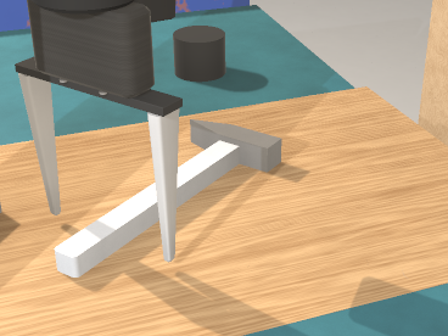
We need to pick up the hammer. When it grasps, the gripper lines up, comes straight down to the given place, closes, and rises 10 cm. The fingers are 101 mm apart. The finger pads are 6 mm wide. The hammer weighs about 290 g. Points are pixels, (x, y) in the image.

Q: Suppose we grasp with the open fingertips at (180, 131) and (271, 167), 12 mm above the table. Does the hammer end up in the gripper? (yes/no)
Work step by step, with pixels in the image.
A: Way in: clear.
The fingers overlap it by 4 mm from their tips.
Width at the pads: 19 mm
Once gripped, the pads press on it about 5° from head-on.
Weight: about 290 g
Center of mass: (229, 151), 2 mm horizontally from the middle of where it's gripped
The pads can hold that.
Answer: yes
